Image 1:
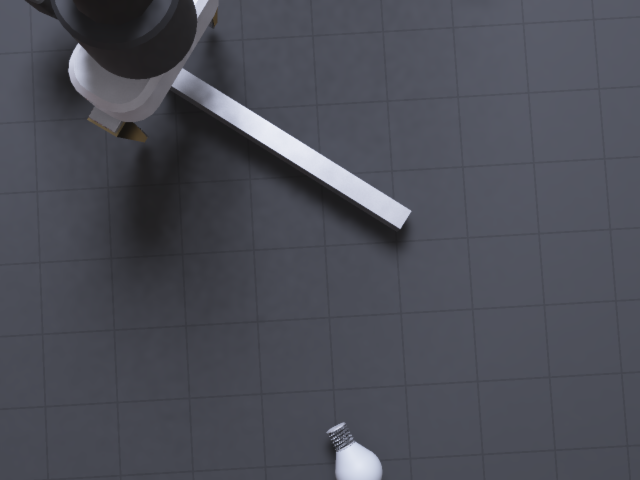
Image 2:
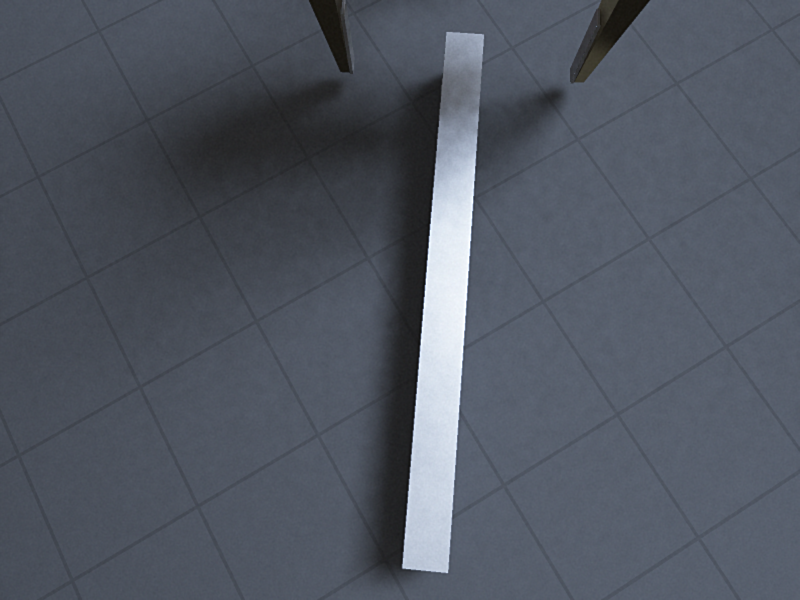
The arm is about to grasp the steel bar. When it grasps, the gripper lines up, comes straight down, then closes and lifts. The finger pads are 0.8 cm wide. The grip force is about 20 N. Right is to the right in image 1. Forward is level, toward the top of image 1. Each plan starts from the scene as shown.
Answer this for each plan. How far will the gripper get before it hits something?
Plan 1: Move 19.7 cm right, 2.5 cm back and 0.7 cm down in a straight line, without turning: About 10.0 cm
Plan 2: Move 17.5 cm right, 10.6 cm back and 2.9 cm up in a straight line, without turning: All the way
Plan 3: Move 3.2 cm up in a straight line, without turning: All the way
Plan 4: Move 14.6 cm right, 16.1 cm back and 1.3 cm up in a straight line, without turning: About 15.9 cm
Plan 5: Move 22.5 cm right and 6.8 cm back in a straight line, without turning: About 16.0 cm
